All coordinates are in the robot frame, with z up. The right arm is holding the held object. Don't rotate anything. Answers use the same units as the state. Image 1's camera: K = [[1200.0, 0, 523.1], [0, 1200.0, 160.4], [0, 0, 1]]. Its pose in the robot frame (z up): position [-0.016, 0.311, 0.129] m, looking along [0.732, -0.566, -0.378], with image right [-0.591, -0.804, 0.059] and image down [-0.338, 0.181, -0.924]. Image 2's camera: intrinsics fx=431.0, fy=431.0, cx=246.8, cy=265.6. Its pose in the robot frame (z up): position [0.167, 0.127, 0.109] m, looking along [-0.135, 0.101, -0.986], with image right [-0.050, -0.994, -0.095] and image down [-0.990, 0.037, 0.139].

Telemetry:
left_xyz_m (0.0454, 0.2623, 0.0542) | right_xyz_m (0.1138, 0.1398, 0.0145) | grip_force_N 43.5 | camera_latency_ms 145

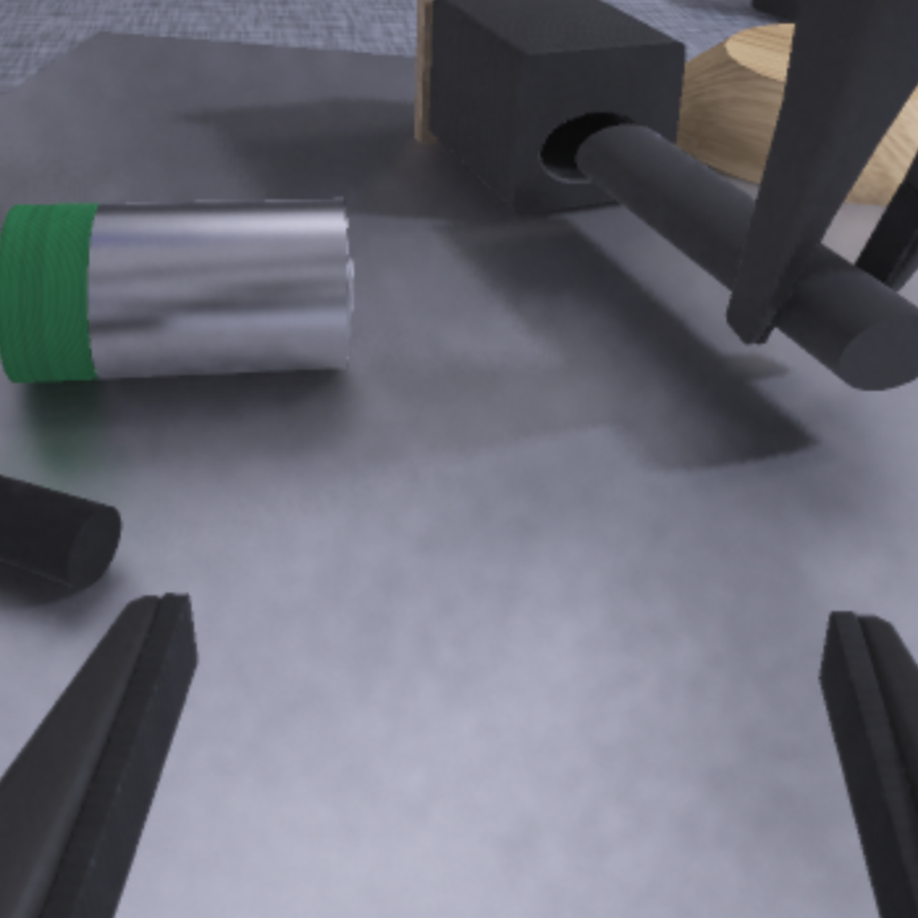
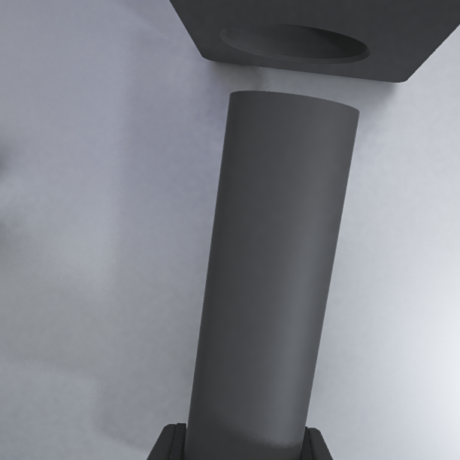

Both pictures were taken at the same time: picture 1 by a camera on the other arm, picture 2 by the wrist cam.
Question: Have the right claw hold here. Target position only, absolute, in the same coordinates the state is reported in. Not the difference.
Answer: (0.1138, 0.1398, 0.0145)
